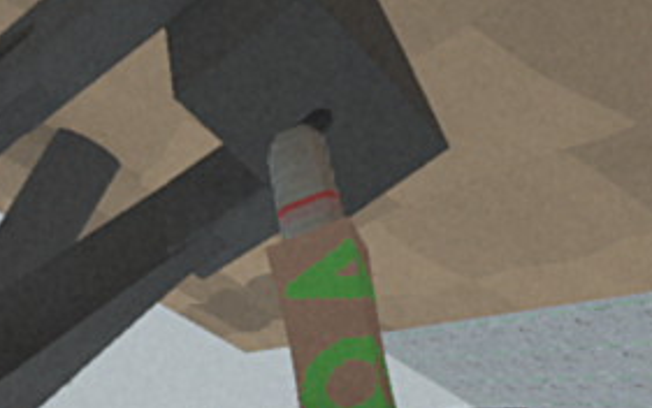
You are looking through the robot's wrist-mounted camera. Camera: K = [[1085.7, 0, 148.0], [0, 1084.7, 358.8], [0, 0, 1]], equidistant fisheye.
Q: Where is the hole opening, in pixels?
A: (308, 129)
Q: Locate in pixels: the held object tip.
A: (293, 133)
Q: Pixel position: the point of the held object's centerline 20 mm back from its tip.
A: (319, 260)
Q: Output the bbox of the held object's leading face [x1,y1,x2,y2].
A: [275, 123, 311, 142]
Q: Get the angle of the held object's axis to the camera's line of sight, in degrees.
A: 46°
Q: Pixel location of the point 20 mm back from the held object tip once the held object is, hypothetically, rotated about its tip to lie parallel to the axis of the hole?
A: (320, 233)
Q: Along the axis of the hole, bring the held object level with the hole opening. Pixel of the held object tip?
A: (282, 94)
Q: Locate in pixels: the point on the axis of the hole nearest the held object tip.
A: (320, 169)
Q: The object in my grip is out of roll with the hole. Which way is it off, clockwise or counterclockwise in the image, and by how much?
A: Clockwise, by 14°.
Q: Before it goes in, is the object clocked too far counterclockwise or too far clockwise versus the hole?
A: clockwise
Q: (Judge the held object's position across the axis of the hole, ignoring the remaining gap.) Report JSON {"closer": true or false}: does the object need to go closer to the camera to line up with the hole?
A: {"closer": false}
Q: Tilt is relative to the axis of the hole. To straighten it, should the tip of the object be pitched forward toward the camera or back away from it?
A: The tip should be pitched back away from the camera.
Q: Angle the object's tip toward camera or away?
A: away
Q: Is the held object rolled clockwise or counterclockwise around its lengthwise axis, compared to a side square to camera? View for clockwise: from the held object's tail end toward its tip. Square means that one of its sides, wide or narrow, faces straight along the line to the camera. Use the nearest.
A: counterclockwise
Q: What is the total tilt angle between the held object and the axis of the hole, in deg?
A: 12°
